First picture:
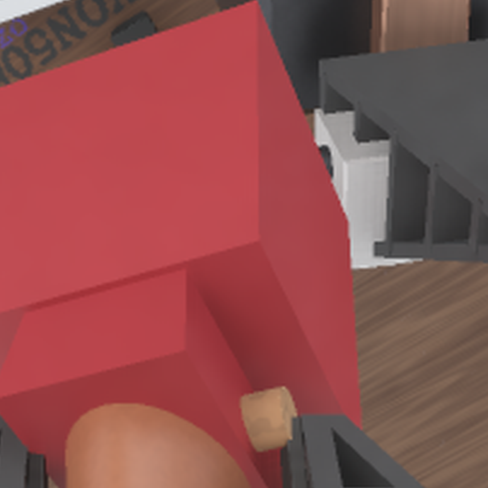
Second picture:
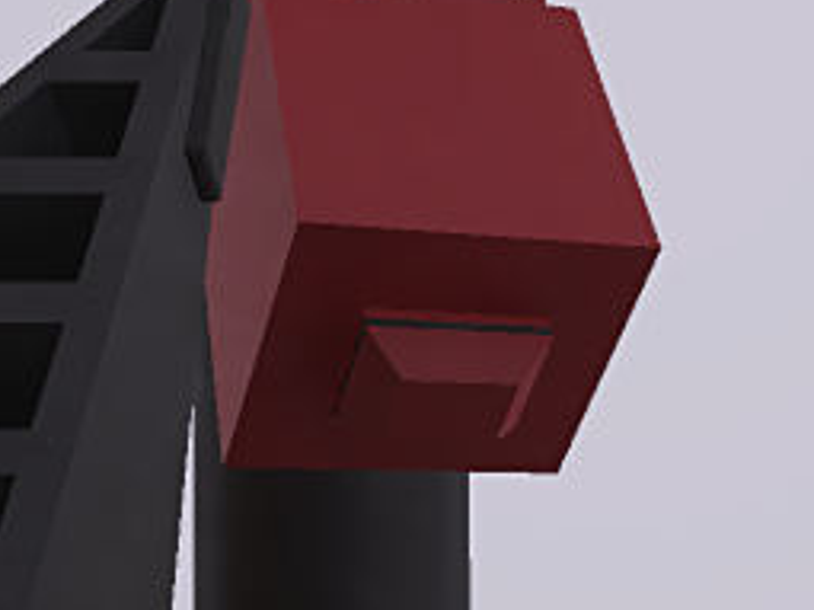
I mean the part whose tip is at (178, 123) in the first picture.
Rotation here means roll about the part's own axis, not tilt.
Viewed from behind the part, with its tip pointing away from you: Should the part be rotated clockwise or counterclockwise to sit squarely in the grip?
Clockwise
